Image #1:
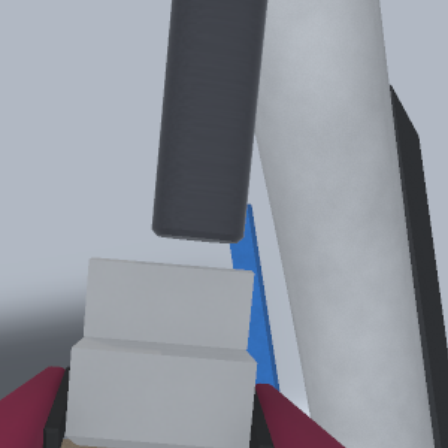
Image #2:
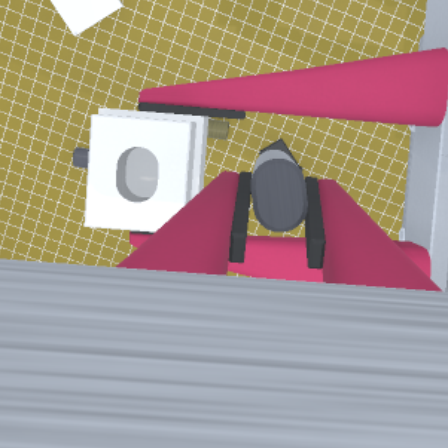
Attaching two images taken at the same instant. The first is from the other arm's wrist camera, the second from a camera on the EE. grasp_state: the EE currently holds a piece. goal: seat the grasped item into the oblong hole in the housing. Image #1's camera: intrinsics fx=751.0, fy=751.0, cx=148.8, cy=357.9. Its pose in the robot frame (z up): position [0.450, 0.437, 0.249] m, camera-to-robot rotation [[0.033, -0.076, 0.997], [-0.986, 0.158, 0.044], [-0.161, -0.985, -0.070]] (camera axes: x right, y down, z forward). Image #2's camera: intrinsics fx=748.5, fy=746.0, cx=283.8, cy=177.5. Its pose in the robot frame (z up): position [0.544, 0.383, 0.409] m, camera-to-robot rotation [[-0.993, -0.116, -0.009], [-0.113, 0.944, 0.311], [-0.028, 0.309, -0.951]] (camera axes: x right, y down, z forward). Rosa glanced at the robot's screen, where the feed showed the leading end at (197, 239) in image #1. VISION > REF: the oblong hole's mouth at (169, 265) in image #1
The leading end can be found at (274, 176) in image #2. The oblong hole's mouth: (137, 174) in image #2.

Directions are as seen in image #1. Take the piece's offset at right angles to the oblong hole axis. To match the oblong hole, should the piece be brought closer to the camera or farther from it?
Farther

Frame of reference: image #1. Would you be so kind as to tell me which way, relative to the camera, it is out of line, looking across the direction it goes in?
Toward the camera

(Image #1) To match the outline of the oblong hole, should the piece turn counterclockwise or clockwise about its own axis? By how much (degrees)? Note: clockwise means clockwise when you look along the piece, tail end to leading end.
11° clockwise

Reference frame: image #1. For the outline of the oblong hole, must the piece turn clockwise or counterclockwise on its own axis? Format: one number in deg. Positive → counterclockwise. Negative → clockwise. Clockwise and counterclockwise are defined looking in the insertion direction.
-11

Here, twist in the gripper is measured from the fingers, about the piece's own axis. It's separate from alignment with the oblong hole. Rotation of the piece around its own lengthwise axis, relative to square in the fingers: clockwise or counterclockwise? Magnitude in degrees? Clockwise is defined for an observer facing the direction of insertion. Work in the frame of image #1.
11° counterclockwise

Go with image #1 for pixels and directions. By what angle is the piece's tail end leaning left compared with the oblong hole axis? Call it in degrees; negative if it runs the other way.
0
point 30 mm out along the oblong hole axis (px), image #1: (185, 77)
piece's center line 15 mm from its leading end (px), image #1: (208, 115)
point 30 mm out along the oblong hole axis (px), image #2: (107, 186)
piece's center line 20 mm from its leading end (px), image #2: (276, 182)
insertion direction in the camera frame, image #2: [-0.02, -0.07, 1.00]
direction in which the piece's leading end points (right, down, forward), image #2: [-0.03, -0.07, 1.00]
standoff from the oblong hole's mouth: 2.7 mm
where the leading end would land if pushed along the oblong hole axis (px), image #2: (274, 175)
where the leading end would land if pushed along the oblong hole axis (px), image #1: (195, 261)

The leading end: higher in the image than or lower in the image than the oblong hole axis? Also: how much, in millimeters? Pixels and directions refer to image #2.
0.1 mm lower

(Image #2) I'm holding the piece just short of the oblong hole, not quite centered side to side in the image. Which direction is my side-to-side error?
Rightward.

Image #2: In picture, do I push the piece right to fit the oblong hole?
No
